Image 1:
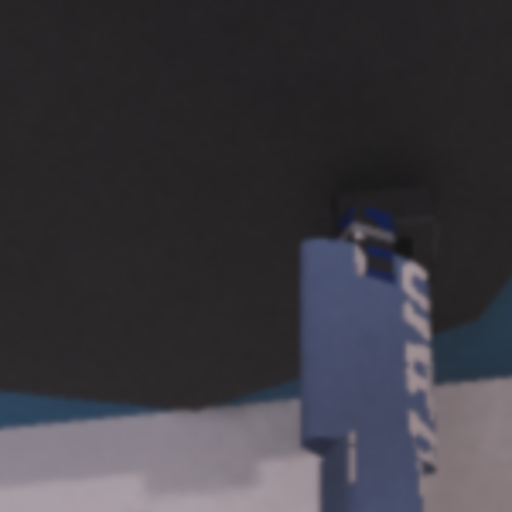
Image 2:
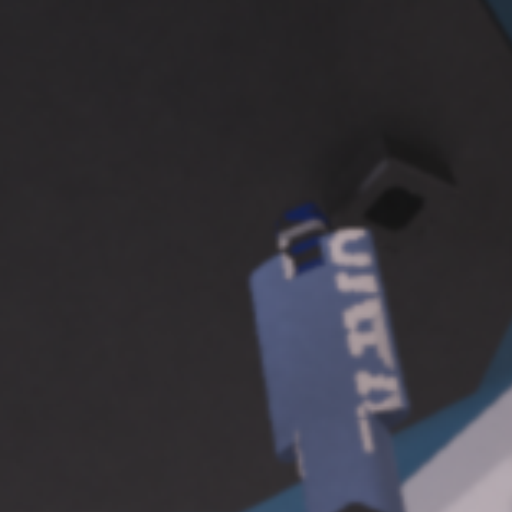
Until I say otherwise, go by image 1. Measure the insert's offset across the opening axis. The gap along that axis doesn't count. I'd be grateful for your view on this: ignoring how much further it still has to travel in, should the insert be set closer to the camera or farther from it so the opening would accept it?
farther

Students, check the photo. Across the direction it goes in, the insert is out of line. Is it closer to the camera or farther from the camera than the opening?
Closer

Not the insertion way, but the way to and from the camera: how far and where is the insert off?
10 mm too close to the camera

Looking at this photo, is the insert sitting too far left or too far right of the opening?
It's sitting too far left.

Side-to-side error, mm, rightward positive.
-1 mm

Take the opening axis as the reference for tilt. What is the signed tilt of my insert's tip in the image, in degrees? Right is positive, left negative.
5.6°

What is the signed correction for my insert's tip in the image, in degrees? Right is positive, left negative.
-5.6°

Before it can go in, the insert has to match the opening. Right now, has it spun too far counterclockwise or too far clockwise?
clockwise

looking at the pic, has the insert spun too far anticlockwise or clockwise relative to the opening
clockwise
